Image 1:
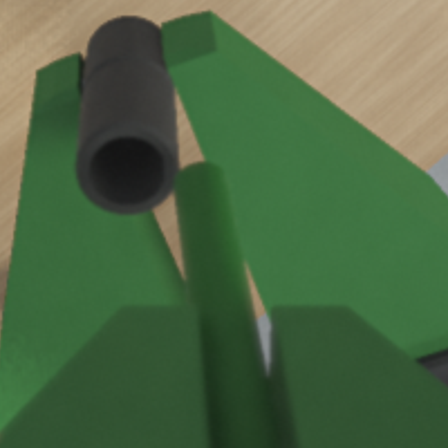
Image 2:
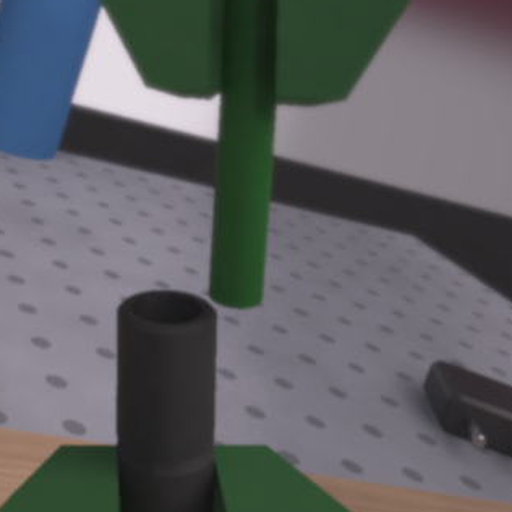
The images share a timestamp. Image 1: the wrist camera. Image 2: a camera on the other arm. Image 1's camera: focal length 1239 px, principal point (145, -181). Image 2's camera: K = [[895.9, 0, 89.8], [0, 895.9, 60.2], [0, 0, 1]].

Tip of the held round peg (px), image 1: (200, 185)
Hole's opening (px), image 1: (127, 170)
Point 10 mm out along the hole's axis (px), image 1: (126, 238)
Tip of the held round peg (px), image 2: (235, 295)
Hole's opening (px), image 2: (166, 307)
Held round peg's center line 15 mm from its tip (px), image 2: (246, 128)
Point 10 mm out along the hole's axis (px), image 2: (168, 199)
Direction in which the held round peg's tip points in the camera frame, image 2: [-0.02, 0.98, 0.22]
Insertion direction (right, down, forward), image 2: [0.00, 0.99, 0.15]
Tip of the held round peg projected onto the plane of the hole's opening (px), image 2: (234, 319)
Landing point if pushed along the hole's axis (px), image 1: (199, 172)
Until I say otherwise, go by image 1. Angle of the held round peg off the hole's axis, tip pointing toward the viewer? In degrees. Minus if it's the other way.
3.4
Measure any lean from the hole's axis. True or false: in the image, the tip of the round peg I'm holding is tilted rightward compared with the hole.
False
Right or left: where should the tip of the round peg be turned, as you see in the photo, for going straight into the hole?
right
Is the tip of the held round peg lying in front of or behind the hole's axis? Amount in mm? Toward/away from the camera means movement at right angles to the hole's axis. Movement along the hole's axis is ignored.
Behind, 0.4 mm
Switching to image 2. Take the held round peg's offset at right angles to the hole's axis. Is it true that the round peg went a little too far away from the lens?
No
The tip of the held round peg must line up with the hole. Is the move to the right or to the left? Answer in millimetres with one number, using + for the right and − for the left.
-5.9
